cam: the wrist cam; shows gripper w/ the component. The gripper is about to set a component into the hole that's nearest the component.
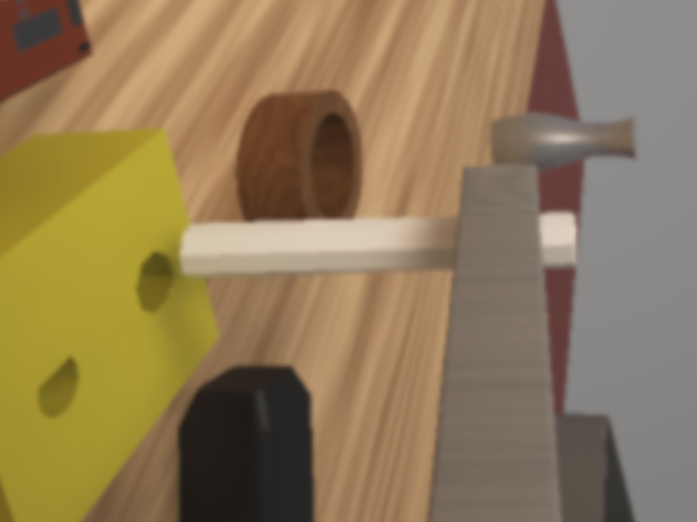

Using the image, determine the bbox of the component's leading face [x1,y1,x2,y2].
[178, 225, 197, 277]
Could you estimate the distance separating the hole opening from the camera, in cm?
14.0 cm
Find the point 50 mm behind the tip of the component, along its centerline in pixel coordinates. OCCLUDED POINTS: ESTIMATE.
(542, 240)
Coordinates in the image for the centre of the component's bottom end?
(188, 251)
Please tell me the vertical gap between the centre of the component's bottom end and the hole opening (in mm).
5.2 mm
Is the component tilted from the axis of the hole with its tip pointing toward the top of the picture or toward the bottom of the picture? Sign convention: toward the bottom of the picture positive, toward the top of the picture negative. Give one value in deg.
1
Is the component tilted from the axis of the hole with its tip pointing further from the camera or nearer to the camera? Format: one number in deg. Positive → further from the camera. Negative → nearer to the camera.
-12
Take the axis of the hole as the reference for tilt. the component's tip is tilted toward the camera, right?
yes
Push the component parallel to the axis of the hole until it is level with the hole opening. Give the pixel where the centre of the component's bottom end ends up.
(155, 251)
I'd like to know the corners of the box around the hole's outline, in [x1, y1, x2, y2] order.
[137, 252, 172, 312]
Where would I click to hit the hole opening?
(155, 282)
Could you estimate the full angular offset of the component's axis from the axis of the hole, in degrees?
12°
